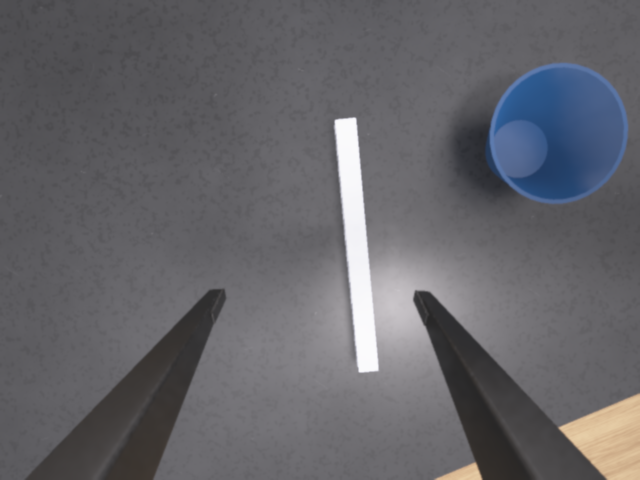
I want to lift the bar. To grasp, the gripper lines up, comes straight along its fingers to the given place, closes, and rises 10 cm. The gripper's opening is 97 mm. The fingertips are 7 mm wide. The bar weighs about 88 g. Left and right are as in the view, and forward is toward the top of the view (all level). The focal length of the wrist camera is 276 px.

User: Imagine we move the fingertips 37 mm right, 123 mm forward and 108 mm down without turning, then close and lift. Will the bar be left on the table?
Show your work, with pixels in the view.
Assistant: Open fingertips: (306, 123) and (416, 124)
Their height above the table: 49 mm
Way in: clear.
Between the pads: nothing. They close 32 mm short of it.
Answer: Yes.

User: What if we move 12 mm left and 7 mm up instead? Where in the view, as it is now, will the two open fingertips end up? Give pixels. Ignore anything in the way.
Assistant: (195, 296) and (393, 298)

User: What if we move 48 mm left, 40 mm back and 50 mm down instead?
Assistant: (183, 330) and (320, 331)
